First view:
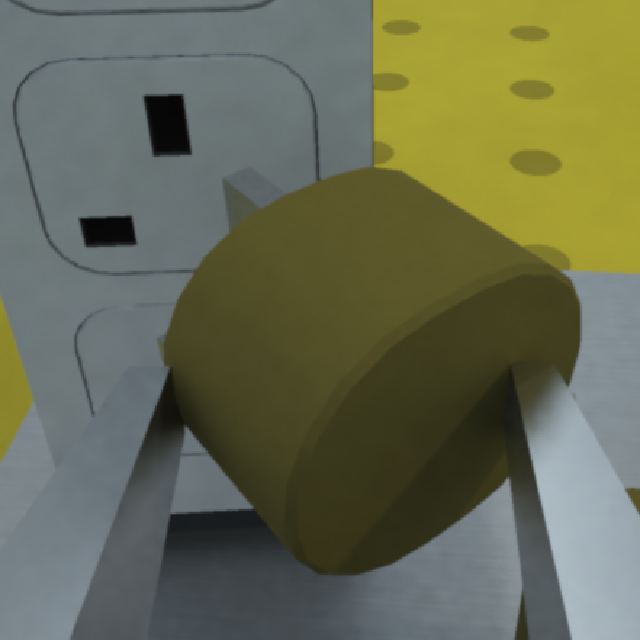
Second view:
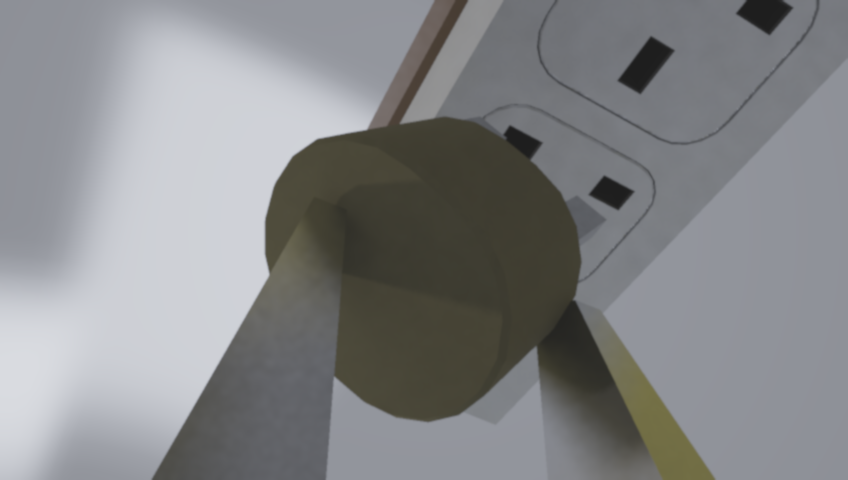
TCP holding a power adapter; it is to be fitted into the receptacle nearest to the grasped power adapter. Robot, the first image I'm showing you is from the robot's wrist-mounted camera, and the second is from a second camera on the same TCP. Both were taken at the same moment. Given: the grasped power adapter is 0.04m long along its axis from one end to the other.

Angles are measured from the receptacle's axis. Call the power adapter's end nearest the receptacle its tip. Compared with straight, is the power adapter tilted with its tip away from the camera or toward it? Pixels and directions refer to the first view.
It's tilted with its tip away from the camera.
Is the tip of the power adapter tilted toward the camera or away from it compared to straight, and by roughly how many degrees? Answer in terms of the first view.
Away from the camera, 9°
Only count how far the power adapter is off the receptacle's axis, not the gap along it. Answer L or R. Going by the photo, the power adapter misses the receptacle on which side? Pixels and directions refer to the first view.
R
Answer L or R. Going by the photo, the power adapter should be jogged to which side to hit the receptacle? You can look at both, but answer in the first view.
L
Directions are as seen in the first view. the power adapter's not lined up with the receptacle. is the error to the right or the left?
to the right
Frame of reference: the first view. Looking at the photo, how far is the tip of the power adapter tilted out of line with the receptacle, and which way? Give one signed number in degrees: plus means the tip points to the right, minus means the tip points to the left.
-33°
